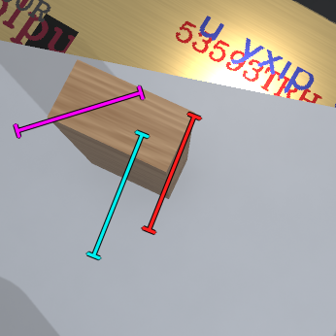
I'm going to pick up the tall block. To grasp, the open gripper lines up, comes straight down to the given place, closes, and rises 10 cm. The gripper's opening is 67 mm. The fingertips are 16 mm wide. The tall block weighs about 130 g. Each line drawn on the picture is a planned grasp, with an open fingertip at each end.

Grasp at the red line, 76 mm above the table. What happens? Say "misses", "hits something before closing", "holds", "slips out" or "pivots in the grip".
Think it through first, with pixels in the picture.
Open fingertips: (148, 230) and (194, 116)
Way in: clear.
The fingers overlap it by 51 mm from their tips.
Width at the pads: 31 mm
Once gripped, the pads press on it head-on.
Weight: about 130 g
Center of mass: (132, 143), 27 mm horizontally from the middle of where it's gripped
The pads can hold that.
Answer: holds
